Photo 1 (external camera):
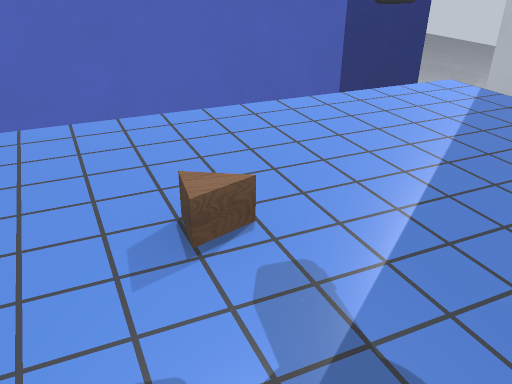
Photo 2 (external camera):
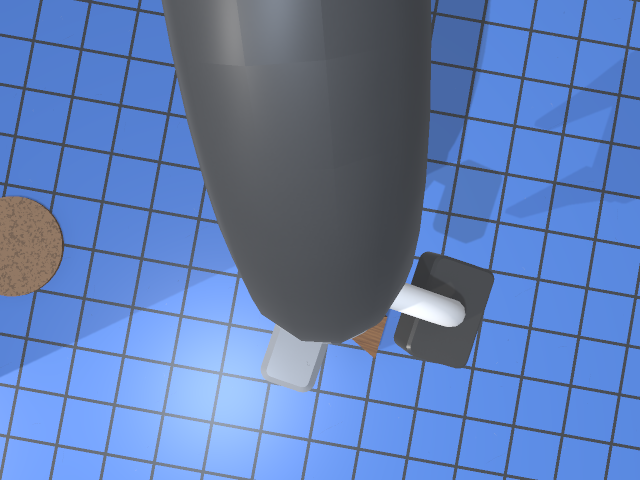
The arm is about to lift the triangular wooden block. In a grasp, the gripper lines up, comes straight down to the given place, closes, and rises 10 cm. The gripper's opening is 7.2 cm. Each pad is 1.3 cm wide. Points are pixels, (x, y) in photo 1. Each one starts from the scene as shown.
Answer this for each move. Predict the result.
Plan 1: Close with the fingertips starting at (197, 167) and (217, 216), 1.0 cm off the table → A finger hits the triangular wooden block on the way in.
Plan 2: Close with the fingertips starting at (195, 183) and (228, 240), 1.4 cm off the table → It's held firmly, and lifts cleanly.
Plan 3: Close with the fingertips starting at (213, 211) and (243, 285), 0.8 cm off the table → A finger hits the triangular wooden block on the way in.
